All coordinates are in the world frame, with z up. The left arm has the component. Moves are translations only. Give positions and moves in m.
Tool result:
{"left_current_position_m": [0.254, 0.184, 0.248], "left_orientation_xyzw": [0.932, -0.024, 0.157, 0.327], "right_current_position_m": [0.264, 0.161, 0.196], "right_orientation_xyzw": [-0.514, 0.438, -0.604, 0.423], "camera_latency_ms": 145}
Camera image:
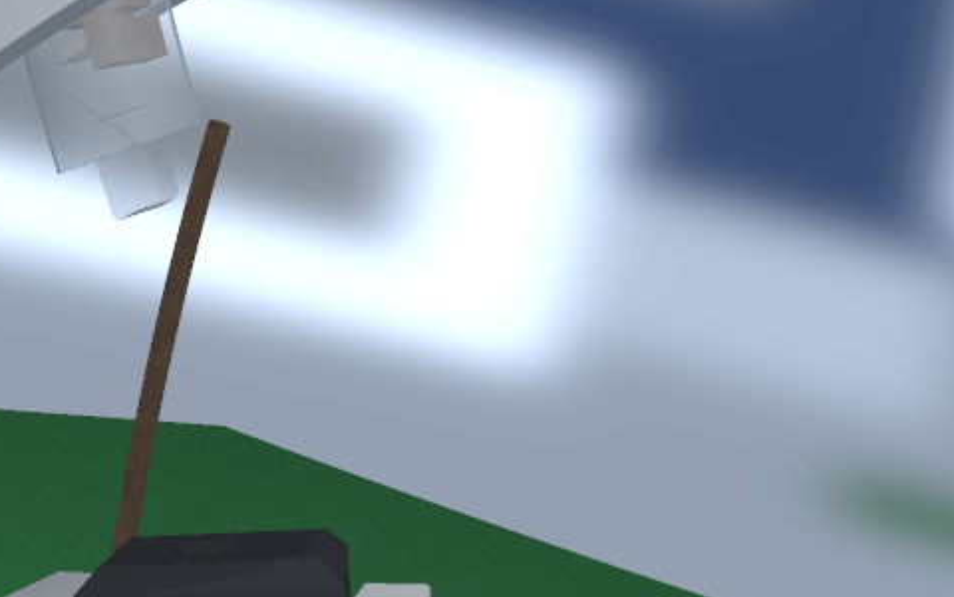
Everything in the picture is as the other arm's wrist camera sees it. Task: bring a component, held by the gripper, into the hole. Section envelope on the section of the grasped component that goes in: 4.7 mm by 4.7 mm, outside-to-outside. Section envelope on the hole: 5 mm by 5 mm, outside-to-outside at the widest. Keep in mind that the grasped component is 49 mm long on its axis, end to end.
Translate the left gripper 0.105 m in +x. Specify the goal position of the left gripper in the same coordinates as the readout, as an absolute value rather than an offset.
[0.359, 0.184, 0.248]

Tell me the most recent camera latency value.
145 ms
